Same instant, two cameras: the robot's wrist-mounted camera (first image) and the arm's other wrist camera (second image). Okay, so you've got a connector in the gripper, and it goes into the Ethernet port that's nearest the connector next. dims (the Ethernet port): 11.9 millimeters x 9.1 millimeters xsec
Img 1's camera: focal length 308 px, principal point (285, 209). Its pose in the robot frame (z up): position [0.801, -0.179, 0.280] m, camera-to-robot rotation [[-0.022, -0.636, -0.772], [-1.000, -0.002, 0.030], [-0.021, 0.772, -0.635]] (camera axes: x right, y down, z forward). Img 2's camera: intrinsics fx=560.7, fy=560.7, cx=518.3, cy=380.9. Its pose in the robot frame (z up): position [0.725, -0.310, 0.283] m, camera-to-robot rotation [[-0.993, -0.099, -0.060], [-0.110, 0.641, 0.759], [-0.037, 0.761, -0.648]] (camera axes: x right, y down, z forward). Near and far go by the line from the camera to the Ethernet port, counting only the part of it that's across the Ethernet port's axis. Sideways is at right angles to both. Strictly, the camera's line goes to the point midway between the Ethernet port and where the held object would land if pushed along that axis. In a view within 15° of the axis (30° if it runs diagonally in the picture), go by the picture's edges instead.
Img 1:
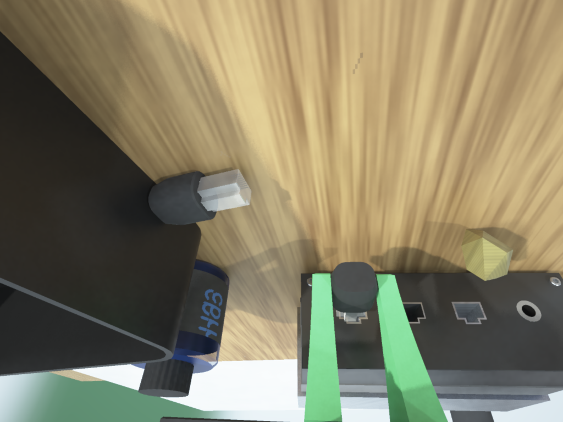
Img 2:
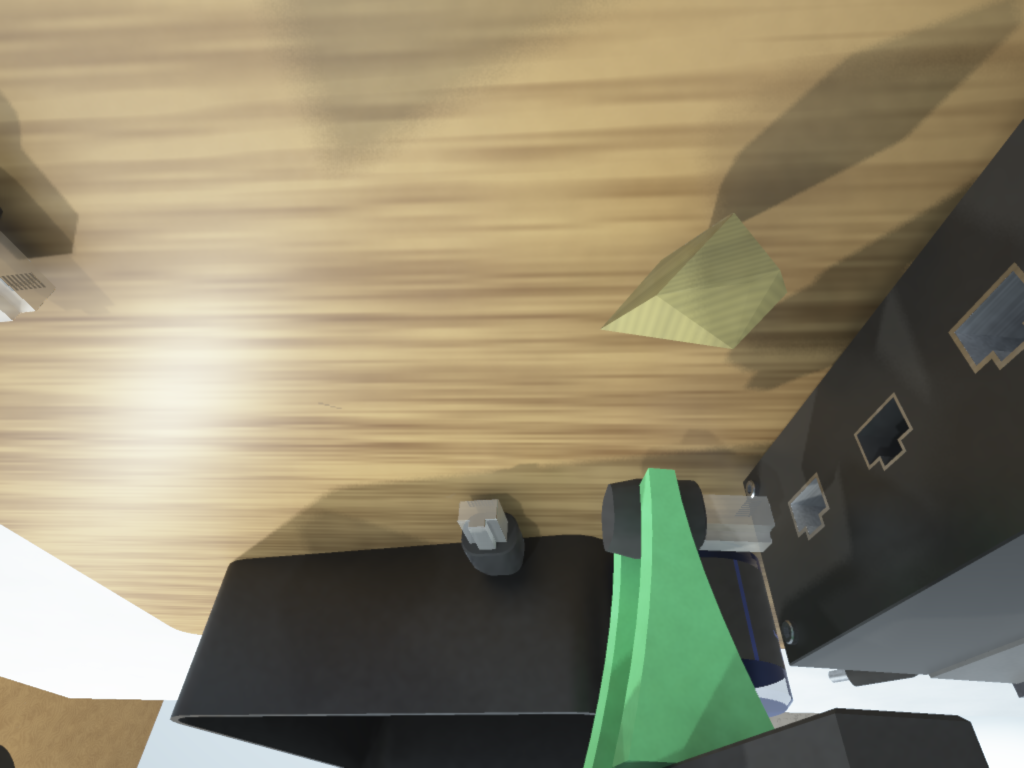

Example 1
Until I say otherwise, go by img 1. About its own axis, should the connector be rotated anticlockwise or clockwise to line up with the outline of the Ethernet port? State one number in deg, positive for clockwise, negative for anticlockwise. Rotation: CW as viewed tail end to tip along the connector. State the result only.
-1
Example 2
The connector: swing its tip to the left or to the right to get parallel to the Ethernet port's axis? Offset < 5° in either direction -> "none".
none
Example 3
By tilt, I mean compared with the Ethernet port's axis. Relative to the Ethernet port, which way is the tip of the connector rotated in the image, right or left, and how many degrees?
Right, 2 degrees
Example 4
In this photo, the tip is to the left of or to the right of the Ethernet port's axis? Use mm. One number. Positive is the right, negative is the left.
-1.6
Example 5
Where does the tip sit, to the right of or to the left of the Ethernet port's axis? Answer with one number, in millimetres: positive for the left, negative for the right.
1.6
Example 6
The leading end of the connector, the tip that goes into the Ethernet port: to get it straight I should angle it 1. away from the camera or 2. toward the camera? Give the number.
2
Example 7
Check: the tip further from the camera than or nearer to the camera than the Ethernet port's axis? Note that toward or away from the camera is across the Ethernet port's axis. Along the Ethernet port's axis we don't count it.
Nearer
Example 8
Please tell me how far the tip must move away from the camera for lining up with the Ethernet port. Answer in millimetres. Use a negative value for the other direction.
4.3
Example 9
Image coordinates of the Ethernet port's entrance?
(352, 310)
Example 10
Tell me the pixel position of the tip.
(348, 309)
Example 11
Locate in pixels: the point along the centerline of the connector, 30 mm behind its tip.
(353, 280)
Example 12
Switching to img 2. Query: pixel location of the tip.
(761, 523)
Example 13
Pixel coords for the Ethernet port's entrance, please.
(807, 505)
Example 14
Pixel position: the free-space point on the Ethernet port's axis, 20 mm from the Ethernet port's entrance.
(717, 498)
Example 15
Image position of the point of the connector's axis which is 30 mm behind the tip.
(623, 518)
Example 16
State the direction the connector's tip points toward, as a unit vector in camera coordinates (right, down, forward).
[1.00, 0.04, 0.01]
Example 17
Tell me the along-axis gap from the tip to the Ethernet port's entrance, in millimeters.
9.6 mm
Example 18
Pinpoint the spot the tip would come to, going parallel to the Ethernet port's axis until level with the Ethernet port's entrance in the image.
(805, 526)
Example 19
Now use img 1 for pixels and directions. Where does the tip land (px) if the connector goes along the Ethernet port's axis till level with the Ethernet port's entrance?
(346, 317)
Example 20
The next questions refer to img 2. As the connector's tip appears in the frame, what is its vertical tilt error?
Tip tilted up
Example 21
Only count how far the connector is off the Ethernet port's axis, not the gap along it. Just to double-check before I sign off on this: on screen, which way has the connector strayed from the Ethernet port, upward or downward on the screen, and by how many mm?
Downward, 4.5 mm
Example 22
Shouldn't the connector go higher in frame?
Yes
